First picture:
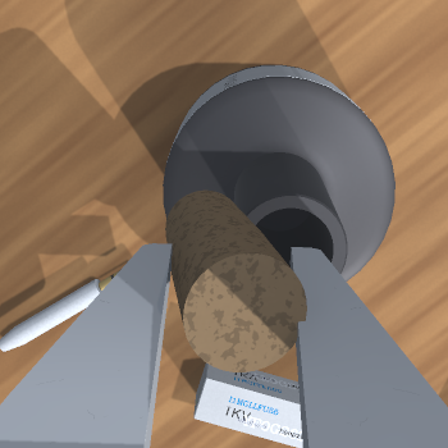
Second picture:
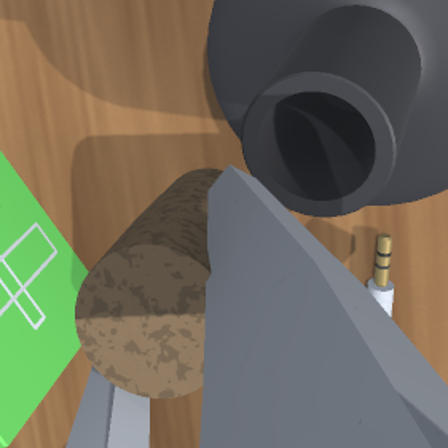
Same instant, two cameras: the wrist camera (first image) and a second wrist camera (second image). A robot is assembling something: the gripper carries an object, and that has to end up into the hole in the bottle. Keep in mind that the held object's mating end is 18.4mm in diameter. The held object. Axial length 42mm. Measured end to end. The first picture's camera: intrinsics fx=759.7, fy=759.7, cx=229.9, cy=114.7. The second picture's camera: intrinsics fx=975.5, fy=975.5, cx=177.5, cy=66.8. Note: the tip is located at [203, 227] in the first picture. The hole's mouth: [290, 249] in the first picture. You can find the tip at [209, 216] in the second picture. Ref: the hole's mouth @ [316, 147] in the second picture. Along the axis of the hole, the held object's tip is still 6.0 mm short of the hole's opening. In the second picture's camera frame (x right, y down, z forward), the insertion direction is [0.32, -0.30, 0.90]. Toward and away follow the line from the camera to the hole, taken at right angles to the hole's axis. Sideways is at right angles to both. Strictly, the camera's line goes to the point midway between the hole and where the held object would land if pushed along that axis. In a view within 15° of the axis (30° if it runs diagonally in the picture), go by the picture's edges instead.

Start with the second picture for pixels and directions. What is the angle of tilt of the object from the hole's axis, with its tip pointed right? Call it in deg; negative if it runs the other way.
-2

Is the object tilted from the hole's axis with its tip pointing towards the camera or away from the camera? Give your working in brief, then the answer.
Tip at [209, 216]
30 mm back along its center line: [172, 285]
If it were straight, that would be at [145, 314]
The difference has a component of 35.9 px towards the camera
At about 6.16 px/mm, that's 35.9 / 6.16 = 5.8 mm
Its back end leans asin(5.8 / 30) = 11° that way, so its tip points away from the camera
Answer: away

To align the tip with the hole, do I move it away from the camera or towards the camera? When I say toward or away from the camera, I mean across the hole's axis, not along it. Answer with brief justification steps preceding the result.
The second picture: tip at [209, 216], hole at [316, 147]
The first picture: tip at [203, 227], hole at [290, 249]
Let g be the gap along the axis, d the offset away from the second picture's camera, and s the offset to the right in the second picture
s ≈ -9.0 mm
In the second picture it looks 17.7 mm out along the axis: 0.42 g + 0.91 d + 0.06 s = 17.7
In the first picture it looks -16.6 mm across the axis (right is positive): -1.0 d - 0.08 s = -16.6
Solving: g = 5.9 mm, d = 17.3 mm
Answer: towards
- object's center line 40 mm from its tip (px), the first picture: [243, 308]
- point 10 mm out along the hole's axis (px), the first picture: [293, 266]
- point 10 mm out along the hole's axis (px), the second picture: [303, 172]
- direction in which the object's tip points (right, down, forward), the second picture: [0.20, -0.16, 0.97]
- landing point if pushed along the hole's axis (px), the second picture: [220, 200]
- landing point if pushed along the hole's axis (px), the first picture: [205, 219]
